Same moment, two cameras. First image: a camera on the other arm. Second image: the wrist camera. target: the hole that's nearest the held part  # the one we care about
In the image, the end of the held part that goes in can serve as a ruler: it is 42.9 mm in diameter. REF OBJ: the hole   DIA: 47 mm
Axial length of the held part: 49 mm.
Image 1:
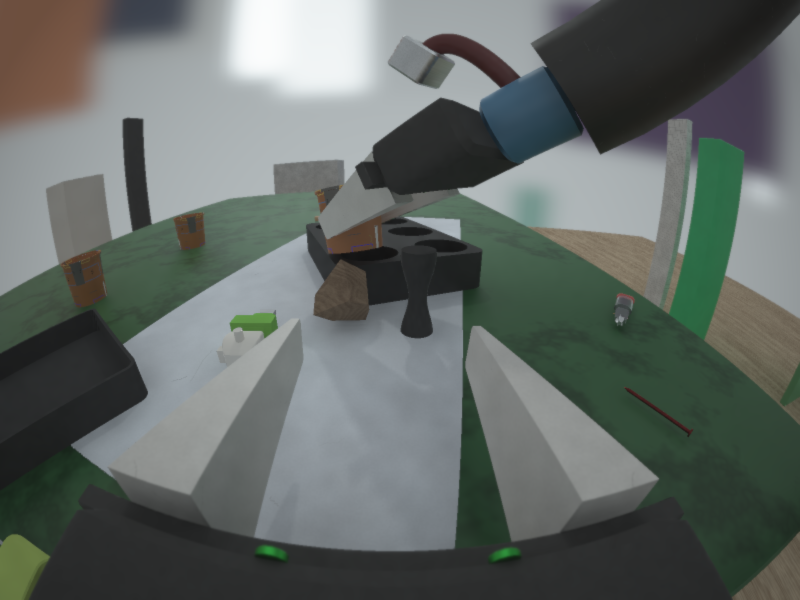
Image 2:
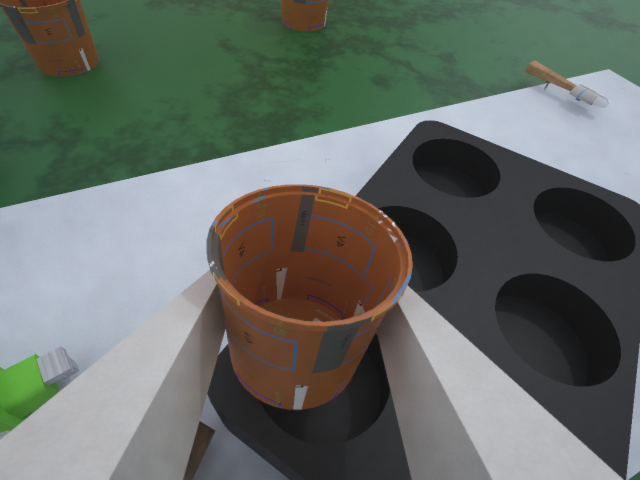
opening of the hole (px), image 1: (369, 252)
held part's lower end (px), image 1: (355, 249)
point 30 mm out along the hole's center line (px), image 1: (368, 215)
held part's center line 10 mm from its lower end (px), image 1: (353, 236)
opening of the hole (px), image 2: (323, 367)
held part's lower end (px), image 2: (294, 346)
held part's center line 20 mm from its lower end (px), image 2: (300, 310)
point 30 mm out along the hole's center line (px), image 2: (332, 331)
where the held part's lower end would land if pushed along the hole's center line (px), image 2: (294, 351)
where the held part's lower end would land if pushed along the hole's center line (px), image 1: (355, 254)
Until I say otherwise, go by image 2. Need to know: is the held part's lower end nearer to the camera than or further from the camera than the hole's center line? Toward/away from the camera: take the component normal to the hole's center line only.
further
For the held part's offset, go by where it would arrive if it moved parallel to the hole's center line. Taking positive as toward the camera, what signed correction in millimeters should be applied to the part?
+4 mm
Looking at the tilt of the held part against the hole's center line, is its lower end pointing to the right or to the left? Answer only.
left
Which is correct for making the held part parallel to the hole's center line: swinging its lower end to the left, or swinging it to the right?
right
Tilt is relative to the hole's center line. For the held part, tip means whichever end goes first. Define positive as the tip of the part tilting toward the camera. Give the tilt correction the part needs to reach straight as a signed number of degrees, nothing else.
-11.1
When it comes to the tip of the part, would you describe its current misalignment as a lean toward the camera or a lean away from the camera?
Toward
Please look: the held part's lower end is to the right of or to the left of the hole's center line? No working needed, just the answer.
left
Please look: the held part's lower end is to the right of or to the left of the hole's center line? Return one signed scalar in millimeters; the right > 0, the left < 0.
-11
